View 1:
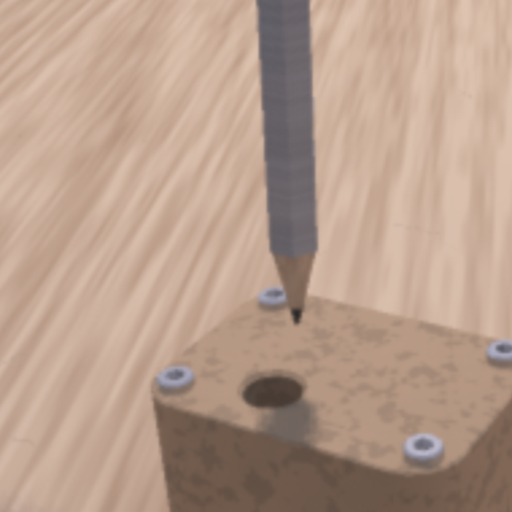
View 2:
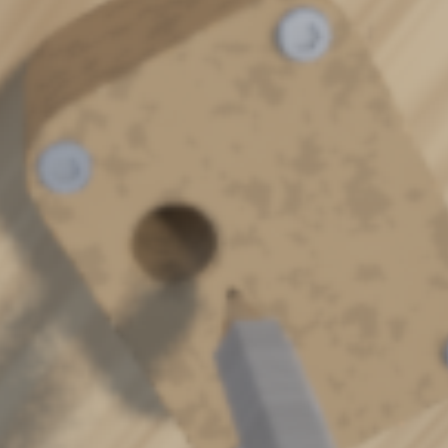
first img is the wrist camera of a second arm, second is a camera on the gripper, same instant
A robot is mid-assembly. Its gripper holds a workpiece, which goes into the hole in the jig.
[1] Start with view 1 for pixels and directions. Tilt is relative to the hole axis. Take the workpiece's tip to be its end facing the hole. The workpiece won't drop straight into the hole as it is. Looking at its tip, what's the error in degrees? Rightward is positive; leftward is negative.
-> -2.2°
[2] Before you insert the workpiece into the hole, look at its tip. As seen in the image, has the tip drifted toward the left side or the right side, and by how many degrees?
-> The left side, 2.2 degrees
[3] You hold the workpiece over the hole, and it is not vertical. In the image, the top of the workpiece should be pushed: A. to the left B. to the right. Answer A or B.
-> A
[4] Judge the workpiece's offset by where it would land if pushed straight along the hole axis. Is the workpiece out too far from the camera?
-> Yes
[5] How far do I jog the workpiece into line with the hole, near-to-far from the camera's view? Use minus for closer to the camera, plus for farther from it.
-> -1.4 mm
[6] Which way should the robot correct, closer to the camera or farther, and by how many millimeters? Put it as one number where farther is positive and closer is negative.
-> -1.4 mm
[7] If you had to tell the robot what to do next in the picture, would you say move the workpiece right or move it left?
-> I'd say move it left.
